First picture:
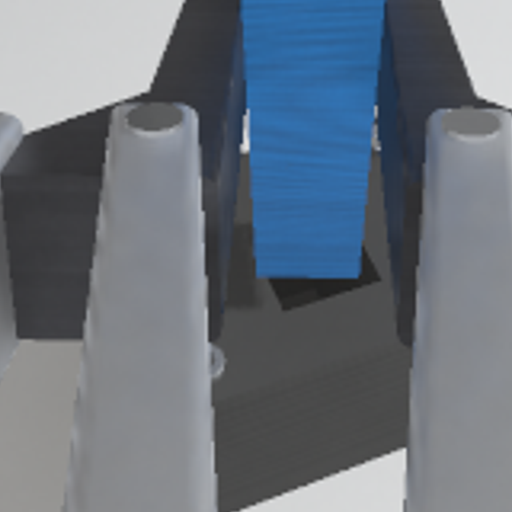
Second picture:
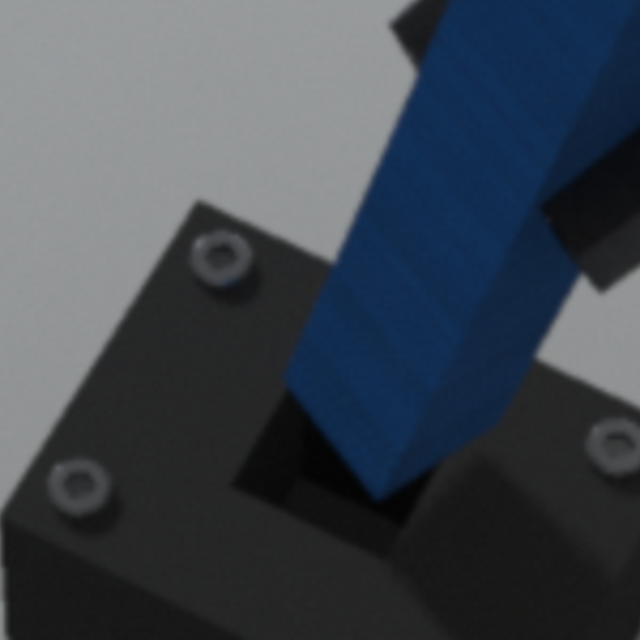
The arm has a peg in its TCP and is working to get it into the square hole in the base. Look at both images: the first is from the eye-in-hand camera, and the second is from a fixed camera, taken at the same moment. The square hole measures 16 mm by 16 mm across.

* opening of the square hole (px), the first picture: [311, 252]
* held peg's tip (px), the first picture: [308, 231]
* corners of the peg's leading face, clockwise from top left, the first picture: [259, 187], [357, 189], [358, 278], [256, 276]
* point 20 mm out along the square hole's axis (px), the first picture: [329, 170]
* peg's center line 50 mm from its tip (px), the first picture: [312, 13]
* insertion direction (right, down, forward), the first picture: [-0.12, 0.69, 0.71]
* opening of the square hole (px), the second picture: [346, 454]
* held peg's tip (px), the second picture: [390, 401]
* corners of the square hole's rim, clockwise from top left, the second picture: [309, 350], [463, 424], [384, 561], [229, 485]
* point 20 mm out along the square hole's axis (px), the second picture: [357, 351]
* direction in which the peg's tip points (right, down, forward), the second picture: [-0.18, 0.50, 0.85]
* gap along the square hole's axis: 10 mm
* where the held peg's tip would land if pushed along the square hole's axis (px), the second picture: [384, 449]
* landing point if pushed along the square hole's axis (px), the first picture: [299, 268]

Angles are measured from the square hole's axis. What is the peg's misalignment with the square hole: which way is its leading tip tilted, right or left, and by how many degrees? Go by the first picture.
Right, 5 degrees

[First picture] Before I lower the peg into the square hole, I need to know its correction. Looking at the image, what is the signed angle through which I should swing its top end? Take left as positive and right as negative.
-5°

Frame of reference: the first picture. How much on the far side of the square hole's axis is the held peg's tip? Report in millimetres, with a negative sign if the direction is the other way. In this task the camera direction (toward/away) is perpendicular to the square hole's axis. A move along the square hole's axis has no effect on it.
-3

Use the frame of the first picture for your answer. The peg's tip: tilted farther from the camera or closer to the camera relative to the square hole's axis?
farther

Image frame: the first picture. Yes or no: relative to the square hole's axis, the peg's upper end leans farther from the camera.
no

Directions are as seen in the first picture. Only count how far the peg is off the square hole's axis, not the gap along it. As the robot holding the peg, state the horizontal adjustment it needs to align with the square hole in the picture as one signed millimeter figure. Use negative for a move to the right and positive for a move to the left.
-1 mm

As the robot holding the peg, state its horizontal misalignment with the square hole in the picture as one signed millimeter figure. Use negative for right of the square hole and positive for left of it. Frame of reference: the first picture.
+1 mm

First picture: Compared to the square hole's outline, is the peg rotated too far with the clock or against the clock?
with

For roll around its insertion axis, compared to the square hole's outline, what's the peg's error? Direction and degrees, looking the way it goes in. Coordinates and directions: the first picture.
Clockwise 24°

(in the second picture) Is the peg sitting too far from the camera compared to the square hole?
Yes
